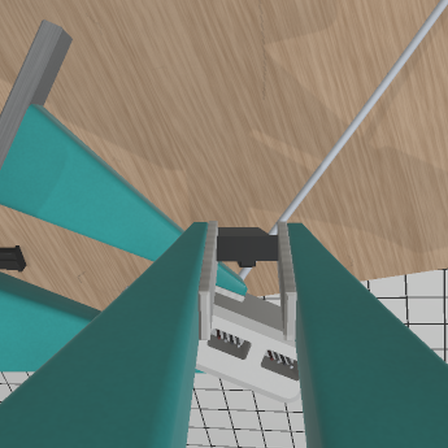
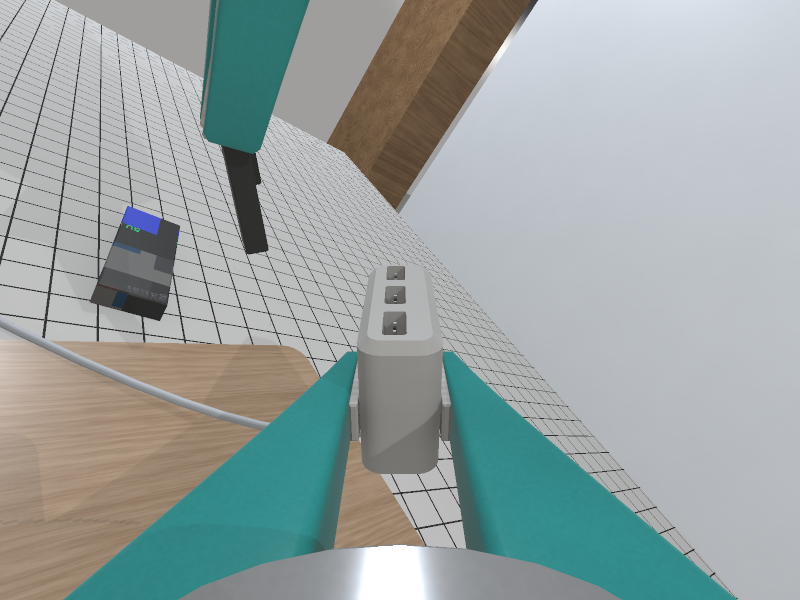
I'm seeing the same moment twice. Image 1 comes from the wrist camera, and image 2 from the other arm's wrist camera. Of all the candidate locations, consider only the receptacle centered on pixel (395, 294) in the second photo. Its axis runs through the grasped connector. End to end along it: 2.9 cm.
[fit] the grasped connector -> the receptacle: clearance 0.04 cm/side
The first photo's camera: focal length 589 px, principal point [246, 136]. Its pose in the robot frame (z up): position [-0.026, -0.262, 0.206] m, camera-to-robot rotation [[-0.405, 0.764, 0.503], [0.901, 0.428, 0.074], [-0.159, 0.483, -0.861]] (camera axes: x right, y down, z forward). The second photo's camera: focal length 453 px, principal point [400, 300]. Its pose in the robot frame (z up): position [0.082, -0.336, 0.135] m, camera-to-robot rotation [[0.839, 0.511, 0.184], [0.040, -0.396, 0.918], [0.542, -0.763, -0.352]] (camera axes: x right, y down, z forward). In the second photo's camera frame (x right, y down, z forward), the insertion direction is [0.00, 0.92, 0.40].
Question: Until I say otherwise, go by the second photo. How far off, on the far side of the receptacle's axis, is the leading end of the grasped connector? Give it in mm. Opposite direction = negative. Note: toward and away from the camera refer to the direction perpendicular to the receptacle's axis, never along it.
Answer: -6.5
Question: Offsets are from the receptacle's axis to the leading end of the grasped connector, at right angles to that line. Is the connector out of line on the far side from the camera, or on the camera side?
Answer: On the camera side, 6.5 mm.
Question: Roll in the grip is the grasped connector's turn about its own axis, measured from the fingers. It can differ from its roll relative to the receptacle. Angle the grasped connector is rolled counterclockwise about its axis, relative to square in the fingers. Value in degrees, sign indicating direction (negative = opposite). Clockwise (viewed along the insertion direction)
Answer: 0
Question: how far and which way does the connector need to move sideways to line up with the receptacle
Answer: 31.6 mm right
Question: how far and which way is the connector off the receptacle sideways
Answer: 31.6 mm left
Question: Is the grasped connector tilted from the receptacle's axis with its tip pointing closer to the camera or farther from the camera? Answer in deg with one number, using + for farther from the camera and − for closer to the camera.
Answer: +1
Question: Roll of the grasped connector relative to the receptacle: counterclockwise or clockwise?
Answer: Counterclockwise
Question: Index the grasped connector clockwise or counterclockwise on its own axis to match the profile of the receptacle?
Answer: Clockwise
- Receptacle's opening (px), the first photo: [229, 344]
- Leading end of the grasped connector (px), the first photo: [237, 236]
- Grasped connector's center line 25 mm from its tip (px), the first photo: [246, 246]
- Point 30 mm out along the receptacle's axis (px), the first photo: [236, 389]
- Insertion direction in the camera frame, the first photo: [-0.09, 0.01, 1.00]
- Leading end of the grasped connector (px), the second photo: [255, 246]
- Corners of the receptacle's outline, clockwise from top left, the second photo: [385, 285], [405, 285], [405, 303], [384, 303]
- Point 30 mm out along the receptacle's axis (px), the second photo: [394, 172]
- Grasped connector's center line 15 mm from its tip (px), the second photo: [240, 175]
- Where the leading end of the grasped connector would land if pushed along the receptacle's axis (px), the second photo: [264, 313]
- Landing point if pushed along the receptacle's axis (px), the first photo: [233, 226]
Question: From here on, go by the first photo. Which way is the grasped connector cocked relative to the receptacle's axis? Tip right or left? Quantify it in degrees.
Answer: 0°
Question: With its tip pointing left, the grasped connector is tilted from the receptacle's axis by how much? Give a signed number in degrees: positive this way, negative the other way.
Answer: 0
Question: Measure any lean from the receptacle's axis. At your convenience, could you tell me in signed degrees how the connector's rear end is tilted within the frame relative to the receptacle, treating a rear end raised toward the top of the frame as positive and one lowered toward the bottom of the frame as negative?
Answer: +4°
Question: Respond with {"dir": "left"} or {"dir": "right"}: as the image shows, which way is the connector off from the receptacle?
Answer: {"dir": "right"}
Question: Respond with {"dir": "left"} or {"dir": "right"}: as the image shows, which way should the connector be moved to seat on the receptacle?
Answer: {"dir": "left"}
